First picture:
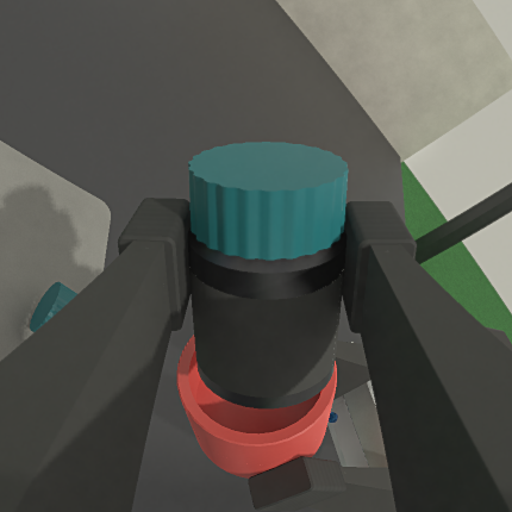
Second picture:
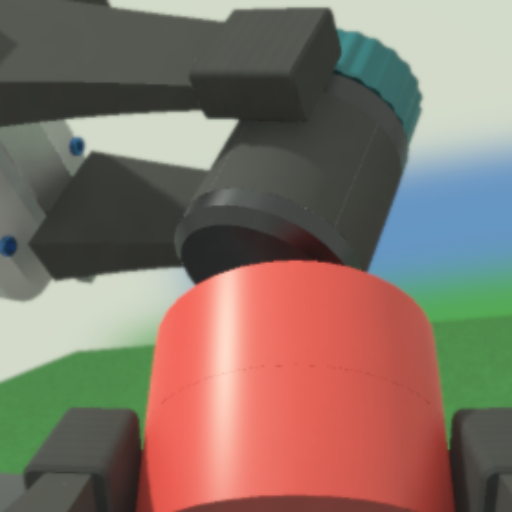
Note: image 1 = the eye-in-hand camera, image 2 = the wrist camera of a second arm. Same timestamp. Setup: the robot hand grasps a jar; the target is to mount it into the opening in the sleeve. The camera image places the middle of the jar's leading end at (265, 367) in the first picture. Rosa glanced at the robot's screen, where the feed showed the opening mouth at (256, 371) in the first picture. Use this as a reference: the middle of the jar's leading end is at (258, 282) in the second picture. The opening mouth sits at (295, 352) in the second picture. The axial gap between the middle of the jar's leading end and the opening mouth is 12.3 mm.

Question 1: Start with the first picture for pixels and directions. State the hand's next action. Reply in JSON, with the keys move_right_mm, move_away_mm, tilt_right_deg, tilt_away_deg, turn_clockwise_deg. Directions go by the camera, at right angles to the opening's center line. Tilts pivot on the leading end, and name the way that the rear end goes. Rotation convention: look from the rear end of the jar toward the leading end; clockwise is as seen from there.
{"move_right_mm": -2.2, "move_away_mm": 5.4, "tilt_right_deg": -2, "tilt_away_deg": -20, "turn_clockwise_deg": 0}

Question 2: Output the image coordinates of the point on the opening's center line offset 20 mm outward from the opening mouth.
(253, 329)

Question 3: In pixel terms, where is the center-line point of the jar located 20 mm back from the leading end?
(266, 294)

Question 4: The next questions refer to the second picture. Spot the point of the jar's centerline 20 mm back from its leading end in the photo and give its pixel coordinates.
(301, 191)

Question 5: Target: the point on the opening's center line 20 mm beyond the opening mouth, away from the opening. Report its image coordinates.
(295, 251)

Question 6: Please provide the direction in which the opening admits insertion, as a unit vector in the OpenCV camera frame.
[0.00, 0.80, -0.60]

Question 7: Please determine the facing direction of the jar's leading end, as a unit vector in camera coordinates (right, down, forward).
[-0.34, 0.81, -0.48]

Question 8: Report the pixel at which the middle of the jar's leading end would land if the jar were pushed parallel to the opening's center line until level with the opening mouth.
(255, 347)

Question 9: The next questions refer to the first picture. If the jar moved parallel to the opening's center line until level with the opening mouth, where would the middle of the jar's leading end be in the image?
(266, 389)

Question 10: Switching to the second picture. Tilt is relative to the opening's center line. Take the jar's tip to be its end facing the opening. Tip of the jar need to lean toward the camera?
Yes

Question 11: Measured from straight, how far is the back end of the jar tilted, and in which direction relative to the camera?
7°, toward the camera
